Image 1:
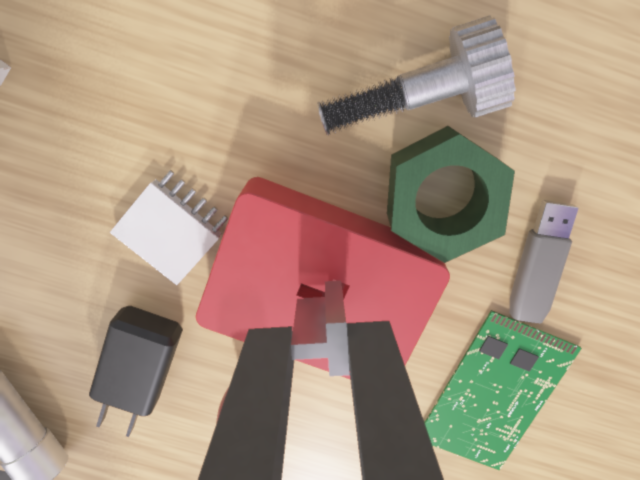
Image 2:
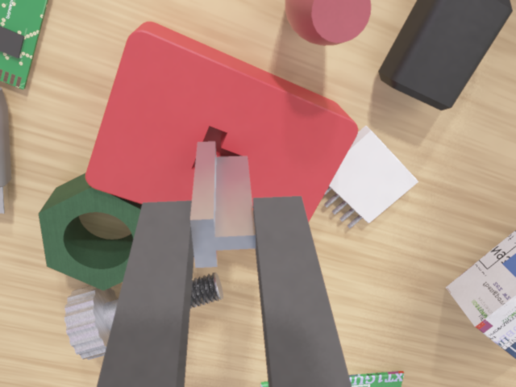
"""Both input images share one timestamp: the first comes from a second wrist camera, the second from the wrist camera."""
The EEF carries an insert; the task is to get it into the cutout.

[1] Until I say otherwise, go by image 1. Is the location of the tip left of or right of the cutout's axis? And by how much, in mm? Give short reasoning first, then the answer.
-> Tip at x=319, y=303, cutout at x=320, y=297
Gap along the axis ≈ 5.1 mm
Pushed straight in, it lands at x=320, y=296
Its miss has a component of 0.1 px right
Scale that way ≈ 2.85 px/mm
Offset = 0.1 / 2.85 = 0.0 mm
Answer: 0.0 mm
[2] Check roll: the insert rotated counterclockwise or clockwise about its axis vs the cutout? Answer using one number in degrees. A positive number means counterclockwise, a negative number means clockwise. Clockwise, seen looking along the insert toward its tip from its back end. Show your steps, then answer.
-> Across its tip, its midline runs from x=297, y=304 to x=342, y=302
Matched to the cutout, that would run from x=298, y=295 to x=340, y=311
So it's rolled about 25° counterclockwise
Answer: 25
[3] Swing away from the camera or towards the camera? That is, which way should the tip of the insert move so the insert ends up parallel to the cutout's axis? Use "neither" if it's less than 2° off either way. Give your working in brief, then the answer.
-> If it were straight, the insert would be seen about 26° from end-on
It's seen about 19° from end-on
Its back end leans 26 - 19 = 7° towards the camera, so its tip points away from the camera
Answer: towards
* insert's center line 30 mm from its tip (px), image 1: x=319, y=337
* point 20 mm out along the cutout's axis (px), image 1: x=318, y=324
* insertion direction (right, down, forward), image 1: [0.03, -0.34, 0.94]
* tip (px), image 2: x=223, y=162
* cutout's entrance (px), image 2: x=223, y=156
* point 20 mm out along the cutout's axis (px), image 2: x=225, y=182
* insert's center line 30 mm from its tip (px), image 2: x=224, y=219
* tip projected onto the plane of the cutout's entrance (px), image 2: x=223, y=156
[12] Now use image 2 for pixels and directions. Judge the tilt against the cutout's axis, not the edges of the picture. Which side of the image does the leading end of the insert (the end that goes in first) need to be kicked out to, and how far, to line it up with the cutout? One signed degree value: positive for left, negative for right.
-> 2°
